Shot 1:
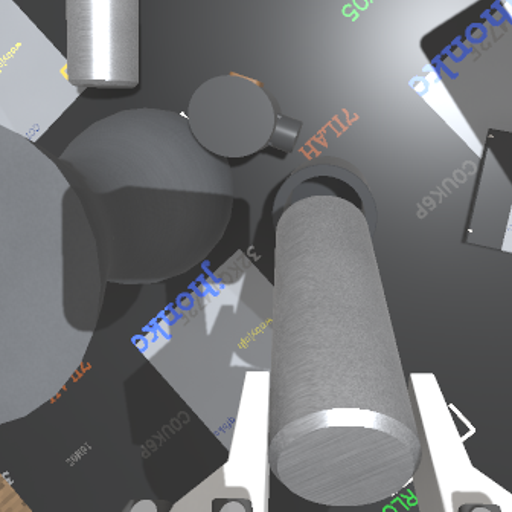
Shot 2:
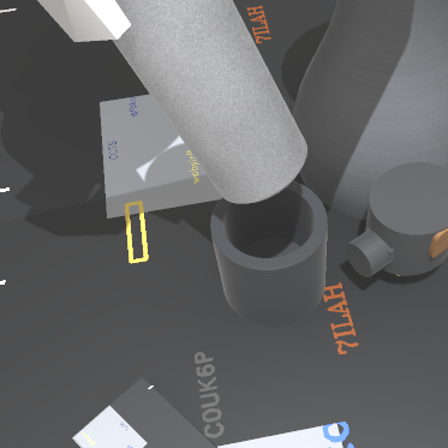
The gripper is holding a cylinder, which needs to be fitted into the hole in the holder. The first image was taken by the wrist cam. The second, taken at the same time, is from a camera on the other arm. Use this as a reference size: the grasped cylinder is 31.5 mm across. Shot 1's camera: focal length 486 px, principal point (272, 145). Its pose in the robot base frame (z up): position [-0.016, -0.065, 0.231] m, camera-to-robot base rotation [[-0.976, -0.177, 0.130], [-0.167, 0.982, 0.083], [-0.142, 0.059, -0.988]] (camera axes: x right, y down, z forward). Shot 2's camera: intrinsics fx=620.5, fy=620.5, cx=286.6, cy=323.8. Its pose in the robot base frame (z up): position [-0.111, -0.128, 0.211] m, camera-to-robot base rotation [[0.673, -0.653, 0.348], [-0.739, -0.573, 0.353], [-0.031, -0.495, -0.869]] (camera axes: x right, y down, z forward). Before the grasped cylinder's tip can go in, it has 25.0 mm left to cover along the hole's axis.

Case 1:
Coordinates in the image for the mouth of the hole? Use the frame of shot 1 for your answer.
(323, 216)
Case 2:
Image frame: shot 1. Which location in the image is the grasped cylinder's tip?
(321, 230)
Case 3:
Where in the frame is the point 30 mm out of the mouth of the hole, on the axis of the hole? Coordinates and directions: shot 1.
(320, 234)
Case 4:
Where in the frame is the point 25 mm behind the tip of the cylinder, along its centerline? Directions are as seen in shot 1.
(326, 281)
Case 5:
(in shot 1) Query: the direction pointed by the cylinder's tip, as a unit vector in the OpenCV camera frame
[0.03, -0.45, 0.89]
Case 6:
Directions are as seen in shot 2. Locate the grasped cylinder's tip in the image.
(264, 171)
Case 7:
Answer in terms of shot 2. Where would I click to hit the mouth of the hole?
(268, 220)
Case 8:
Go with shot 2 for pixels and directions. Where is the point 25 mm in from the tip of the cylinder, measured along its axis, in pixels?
(226, 107)
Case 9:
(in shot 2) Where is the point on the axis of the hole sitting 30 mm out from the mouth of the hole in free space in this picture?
(263, 159)
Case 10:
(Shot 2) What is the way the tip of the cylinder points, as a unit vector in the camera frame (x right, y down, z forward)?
[0.42, 0.56, 0.72]
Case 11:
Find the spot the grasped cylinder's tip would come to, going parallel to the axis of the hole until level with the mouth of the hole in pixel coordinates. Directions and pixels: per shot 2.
(269, 221)
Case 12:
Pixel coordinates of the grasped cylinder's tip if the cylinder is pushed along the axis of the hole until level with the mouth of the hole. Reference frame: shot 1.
(324, 215)
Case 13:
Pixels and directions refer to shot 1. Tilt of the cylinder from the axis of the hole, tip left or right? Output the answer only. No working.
left
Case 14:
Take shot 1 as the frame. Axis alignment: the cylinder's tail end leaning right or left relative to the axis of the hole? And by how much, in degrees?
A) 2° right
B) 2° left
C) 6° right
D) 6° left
C
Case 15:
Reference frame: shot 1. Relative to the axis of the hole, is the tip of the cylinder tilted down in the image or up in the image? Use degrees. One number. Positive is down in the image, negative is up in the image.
-24
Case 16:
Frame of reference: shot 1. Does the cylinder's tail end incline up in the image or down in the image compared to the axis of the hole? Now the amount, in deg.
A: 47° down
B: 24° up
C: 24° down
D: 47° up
C
